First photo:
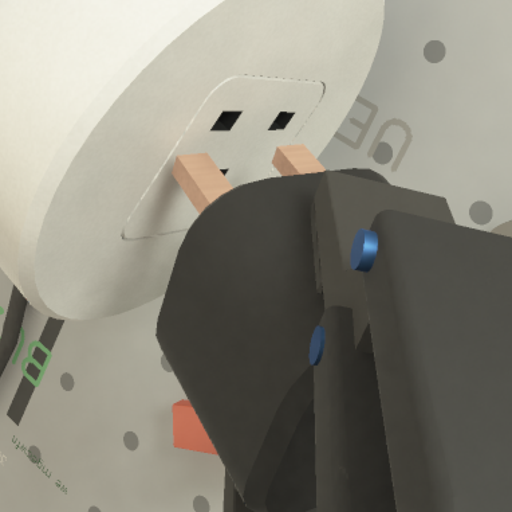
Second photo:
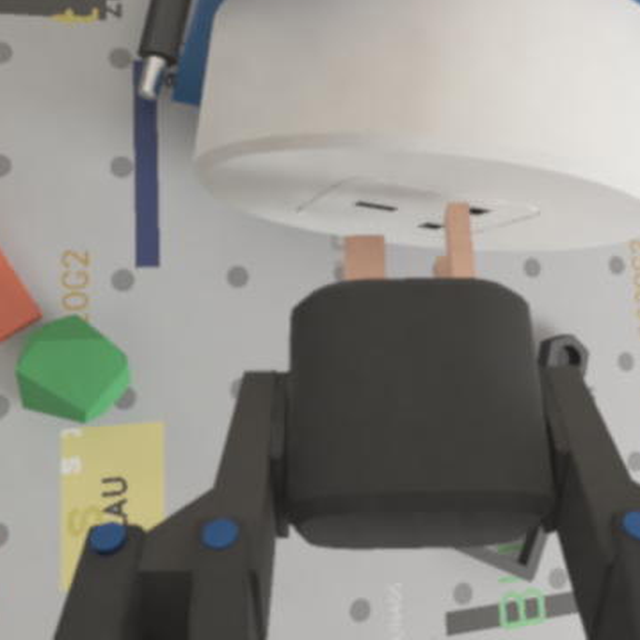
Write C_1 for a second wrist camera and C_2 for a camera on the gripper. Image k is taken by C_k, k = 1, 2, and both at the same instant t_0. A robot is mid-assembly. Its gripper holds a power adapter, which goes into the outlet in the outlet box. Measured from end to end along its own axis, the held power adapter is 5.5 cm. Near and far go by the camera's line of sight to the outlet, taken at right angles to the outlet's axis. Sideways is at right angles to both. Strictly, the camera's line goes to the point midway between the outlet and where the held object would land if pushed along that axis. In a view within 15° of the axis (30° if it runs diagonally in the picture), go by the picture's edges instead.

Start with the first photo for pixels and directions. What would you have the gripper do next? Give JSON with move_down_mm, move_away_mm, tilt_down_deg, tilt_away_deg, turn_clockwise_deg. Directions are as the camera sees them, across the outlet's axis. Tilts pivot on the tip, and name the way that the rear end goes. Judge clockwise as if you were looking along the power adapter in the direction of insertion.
{"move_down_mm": -6.0, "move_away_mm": 4.6, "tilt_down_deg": -7, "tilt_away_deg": 19, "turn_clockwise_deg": 19}
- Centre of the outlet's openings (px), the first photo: (230, 157)
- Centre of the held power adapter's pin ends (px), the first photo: (226, 195)
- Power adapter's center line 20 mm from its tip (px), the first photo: (276, 264)
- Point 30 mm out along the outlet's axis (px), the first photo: (335, 257)
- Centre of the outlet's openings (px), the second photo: (409, 212)
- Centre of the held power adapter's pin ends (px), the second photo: (402, 237)
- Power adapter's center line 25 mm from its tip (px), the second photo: (408, 359)
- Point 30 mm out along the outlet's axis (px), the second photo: (395, 357)
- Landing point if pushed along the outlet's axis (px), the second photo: (405, 204)
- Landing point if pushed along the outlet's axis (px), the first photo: (203, 172)
